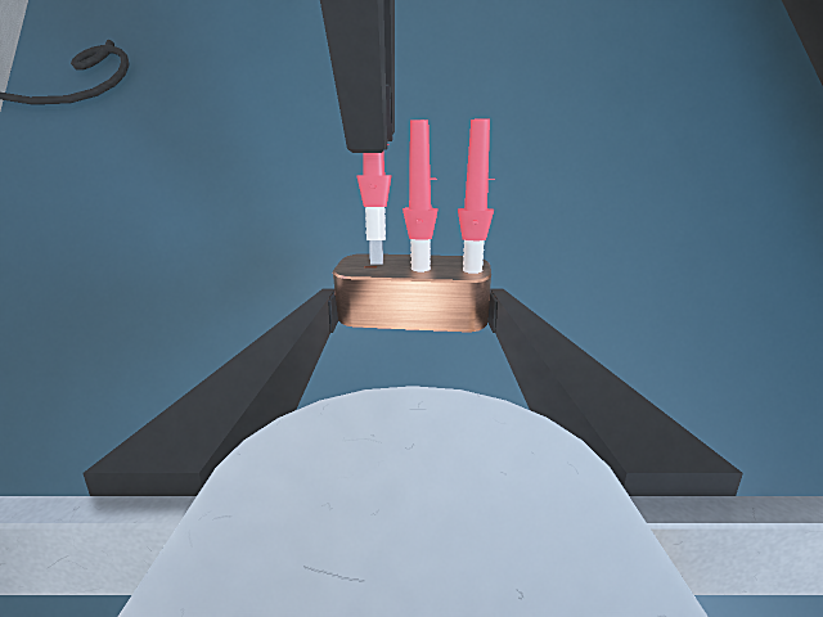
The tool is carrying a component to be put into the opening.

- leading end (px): [376, 263]
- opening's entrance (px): [370, 267]
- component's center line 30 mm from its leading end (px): [374, 181]
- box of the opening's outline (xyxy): [363, 265, 377, 268]
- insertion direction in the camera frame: [0.02, 0.89, 0.46]
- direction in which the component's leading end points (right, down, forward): [0.01, 0.97, 0.25]
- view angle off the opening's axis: 68.3°
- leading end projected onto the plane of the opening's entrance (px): [377, 269]
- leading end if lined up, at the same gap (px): [370, 261]
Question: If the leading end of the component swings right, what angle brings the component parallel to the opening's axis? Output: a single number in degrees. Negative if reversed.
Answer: 1.9
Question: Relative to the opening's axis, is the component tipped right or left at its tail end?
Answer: right
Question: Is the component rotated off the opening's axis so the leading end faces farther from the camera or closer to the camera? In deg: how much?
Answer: closer, 12.9°
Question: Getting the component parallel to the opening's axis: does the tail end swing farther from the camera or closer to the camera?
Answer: closer
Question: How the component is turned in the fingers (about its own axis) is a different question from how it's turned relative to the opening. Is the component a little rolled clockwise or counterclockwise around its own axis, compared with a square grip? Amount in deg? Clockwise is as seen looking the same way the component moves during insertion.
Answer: Unclear from this view: somewhere between 30.0° clockwise and 17.0° counterclockwise. A closer look or another angle would help.
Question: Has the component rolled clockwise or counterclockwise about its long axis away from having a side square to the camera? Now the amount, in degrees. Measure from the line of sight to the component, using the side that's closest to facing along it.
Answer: Unclear from this view: somewhere between 31.0° clockwise and 16.0° counterclockwise. I'd look again from closer, or from another side.
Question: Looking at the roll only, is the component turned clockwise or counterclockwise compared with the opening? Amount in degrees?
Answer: Hard to tell from this view: probably between 29.0° clockwise and 19.0° counterclockwise. I'd look again from closer, or from another side.
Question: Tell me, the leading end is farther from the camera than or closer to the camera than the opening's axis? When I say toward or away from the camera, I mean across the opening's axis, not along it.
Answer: closer
